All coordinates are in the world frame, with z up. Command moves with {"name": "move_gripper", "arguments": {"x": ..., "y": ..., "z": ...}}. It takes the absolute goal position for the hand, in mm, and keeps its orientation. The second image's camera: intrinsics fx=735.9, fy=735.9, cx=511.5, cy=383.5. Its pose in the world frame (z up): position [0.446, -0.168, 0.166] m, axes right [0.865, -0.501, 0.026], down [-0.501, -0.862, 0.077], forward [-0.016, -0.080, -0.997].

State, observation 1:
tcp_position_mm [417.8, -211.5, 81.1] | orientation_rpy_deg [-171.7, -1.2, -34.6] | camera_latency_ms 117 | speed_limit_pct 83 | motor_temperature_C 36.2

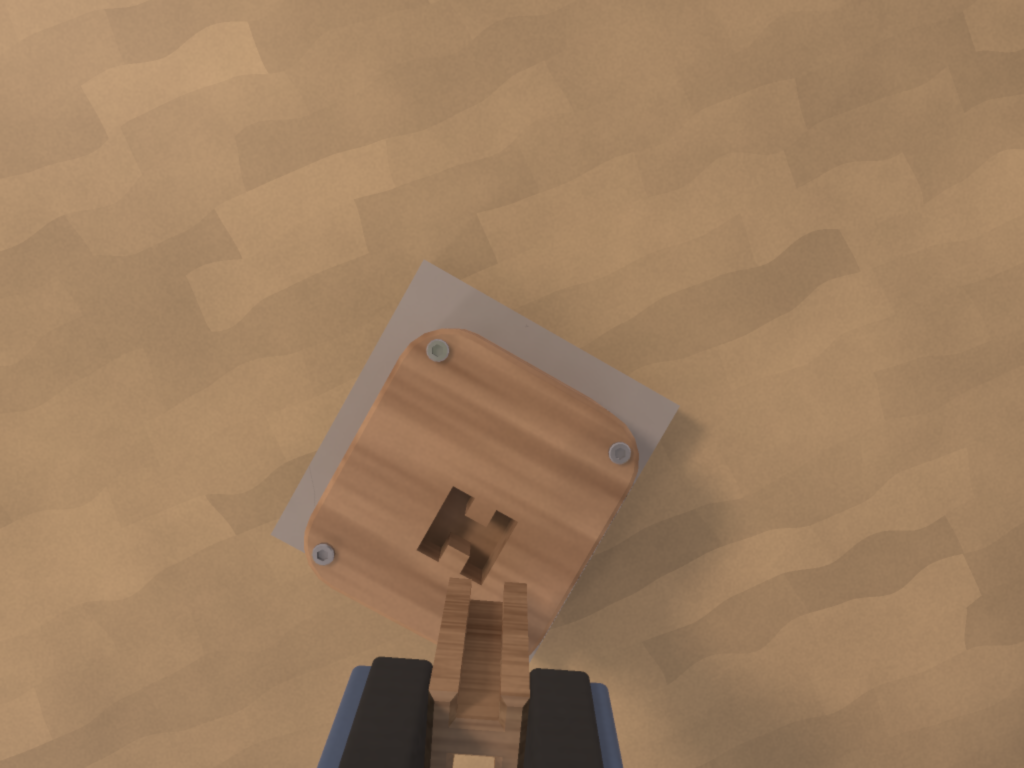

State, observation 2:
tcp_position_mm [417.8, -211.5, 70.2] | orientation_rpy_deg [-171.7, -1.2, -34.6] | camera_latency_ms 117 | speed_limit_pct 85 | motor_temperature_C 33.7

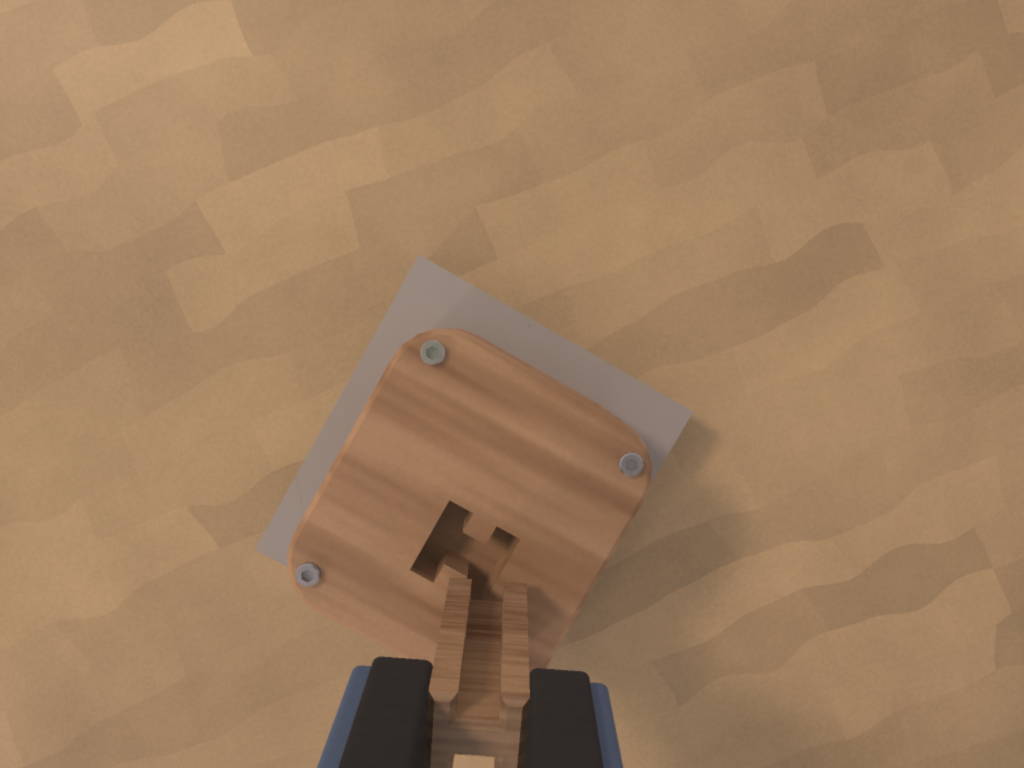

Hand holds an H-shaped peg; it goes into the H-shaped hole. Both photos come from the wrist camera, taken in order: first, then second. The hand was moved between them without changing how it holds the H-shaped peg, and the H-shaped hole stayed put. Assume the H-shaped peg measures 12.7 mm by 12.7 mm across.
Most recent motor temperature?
33.7 C
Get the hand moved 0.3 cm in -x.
{"name": "move_gripper", "arguments": {"x": 414.8, "y": -211.5, "z": 70.2}}
